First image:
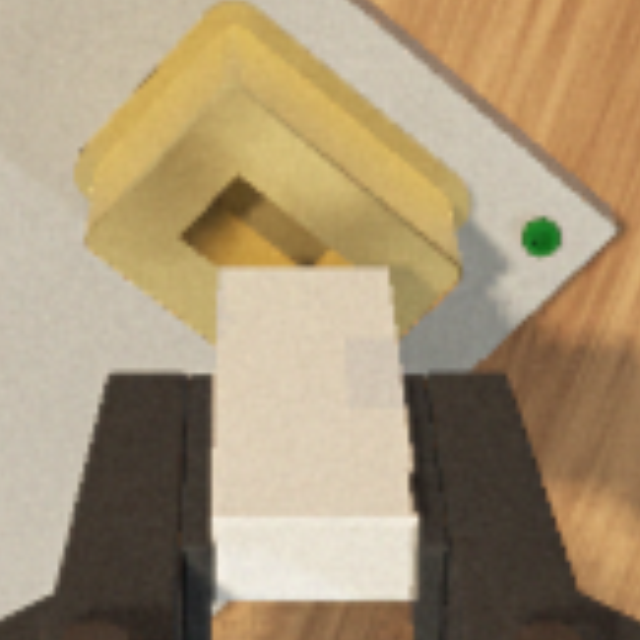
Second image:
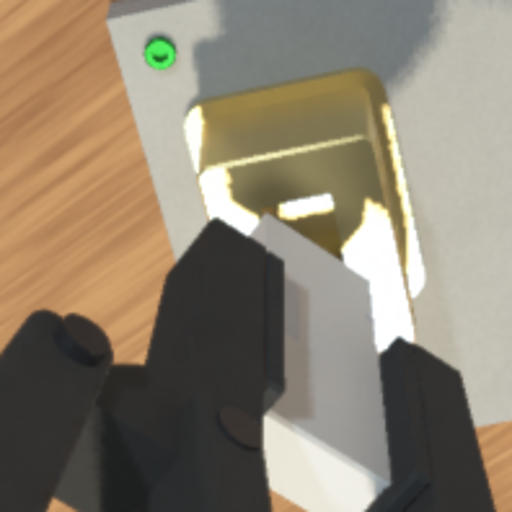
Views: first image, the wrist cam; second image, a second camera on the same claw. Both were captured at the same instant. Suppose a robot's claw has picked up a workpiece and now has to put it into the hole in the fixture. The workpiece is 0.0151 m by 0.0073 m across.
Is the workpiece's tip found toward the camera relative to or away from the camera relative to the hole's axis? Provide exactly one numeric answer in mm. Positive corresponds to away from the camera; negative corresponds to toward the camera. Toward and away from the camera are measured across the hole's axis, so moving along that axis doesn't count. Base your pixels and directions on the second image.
-2.6
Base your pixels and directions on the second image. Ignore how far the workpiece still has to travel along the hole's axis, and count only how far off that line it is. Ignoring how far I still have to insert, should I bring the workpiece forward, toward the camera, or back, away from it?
I should bring it back.
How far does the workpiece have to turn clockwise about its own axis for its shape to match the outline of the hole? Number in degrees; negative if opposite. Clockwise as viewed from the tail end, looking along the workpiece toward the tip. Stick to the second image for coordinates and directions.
41.2
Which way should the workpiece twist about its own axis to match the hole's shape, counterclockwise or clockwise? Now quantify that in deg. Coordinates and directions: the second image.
clockwise, 41.2 degrees
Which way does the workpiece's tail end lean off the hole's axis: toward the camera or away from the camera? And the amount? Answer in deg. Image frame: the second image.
0.0 degrees
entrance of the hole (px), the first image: x=274, y=258
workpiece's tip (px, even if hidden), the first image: x=302, y=302
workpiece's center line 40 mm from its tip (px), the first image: x=313, y=549
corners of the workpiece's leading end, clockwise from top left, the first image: x=223, y=270, x=382, y=270, x=380, y=333, x=224, y=333
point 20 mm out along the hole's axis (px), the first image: x=276, y=362
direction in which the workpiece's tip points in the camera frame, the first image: [0.00, -0.49, 0.87]
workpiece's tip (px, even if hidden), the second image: x=300, y=267
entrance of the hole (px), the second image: x=309, y=260
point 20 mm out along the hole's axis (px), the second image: x=313, y=345
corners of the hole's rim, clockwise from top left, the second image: x=260, y=208, x=329, y=194, x=356, y=310, x=290, y=323
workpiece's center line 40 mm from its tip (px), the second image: x=305, y=463
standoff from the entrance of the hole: 6.4 mm
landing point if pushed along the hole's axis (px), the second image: x=299, y=242
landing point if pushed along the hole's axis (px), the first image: x=301, y=271
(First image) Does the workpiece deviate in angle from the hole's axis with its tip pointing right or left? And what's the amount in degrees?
0.0 degrees
